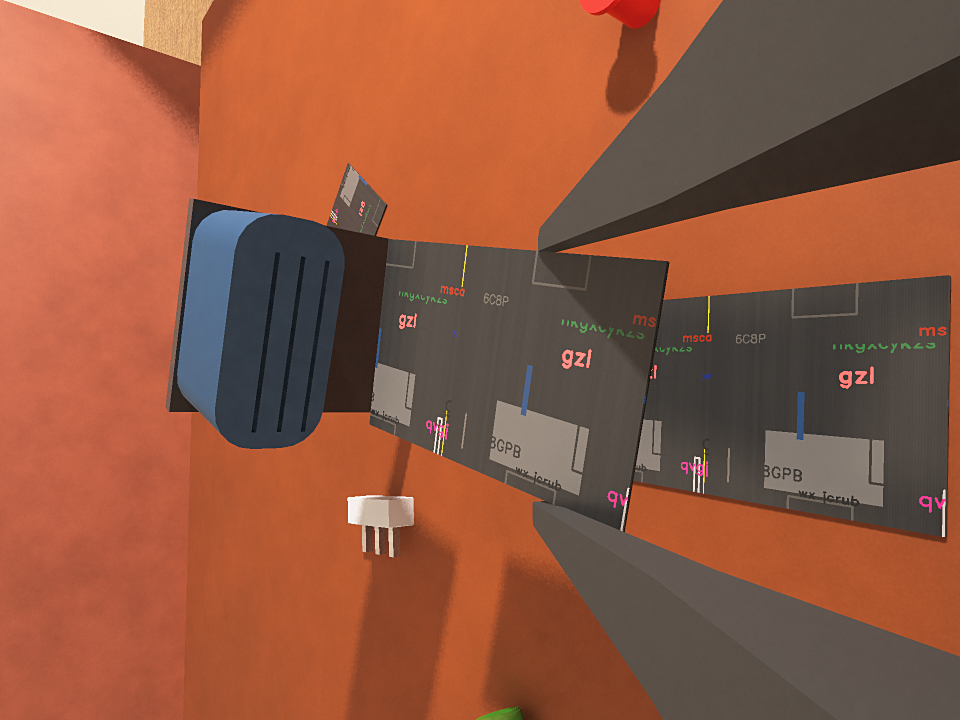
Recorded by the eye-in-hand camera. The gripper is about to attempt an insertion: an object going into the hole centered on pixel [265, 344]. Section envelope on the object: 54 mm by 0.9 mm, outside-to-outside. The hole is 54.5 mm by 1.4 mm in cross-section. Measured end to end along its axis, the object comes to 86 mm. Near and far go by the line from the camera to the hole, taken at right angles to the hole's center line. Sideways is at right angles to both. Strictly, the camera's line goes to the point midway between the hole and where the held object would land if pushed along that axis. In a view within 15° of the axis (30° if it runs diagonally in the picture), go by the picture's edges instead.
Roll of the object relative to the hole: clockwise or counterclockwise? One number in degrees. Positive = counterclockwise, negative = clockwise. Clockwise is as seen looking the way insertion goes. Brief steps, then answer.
Across its tip, its midline runs from (370, 419) to (389, 244)
Matched to the hole, that would run from (367, 419) to (392, 244)
So it's rolled about 2° counterclockwise
Answer: +2
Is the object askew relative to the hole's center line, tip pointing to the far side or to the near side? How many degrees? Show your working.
If it were straight, the object would be seen about 31° from end-on
It's seen about 38° from end-on
Its rear end leans 38 - 31 = 7° to the far side, so its tip points to the near side
Answer: Near side, 7 deg
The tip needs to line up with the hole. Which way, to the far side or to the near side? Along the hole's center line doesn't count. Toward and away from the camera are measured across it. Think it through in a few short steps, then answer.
Tip at (379, 333), hole at (265, 344)
Gap along the axis ≈ 23.9 mm
Pushed straight in, it lands at (342, 320)
Its miss has a component of 60.0 px to the far side
Scale that way ≈ 3.04 px/mm
Offset = 60.0 / 3.04 = 19.7 mm
Answer: Near side
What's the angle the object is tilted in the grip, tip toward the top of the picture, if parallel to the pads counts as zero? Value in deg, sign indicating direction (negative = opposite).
+9
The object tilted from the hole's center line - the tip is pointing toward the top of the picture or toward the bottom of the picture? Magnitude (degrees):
Down, 4 deg
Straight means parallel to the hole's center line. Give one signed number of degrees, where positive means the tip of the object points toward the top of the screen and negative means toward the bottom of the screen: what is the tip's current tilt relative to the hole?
-4
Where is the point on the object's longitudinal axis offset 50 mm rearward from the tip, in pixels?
(507, 366)
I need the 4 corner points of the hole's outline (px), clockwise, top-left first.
(275, 255), (279, 255), (256, 429), (251, 429)
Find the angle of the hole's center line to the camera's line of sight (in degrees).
23 deg
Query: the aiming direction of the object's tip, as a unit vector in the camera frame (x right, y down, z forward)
[-0.69, -0.18, 0.70]
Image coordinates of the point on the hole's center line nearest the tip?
(297, 361)
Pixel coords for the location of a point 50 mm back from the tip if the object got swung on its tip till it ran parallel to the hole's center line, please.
(488, 372)
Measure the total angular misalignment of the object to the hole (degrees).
7 deg
